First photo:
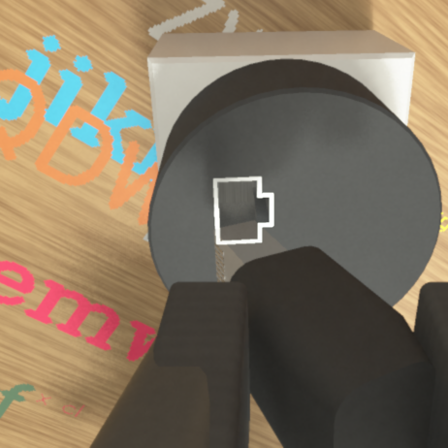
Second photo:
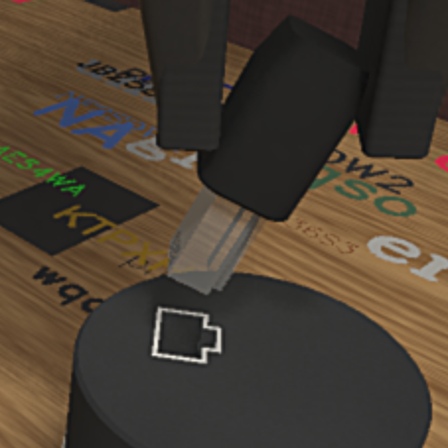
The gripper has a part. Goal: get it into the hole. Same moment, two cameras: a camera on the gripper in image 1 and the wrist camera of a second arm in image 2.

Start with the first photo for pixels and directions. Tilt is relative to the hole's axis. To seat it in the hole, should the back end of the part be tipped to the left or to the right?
left

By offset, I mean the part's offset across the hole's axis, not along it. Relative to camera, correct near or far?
Near

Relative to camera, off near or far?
Far

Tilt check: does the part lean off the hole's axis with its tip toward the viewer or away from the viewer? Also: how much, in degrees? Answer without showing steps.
5 degrees away

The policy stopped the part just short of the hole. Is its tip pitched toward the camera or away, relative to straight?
Its tip is pitched away from the camera.
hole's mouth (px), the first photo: (238, 211)
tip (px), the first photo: (235, 258)
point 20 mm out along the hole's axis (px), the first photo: (243, 279)
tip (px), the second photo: (187, 268)
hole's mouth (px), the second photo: (181, 334)
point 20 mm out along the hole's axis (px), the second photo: (200, 225)
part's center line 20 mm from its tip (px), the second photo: (258, 155)
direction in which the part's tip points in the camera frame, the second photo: [-0.42, 0.74, 0.53]
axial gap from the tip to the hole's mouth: 13.0 mm
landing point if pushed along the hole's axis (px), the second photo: (175, 337)
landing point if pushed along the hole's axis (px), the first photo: (233, 217)
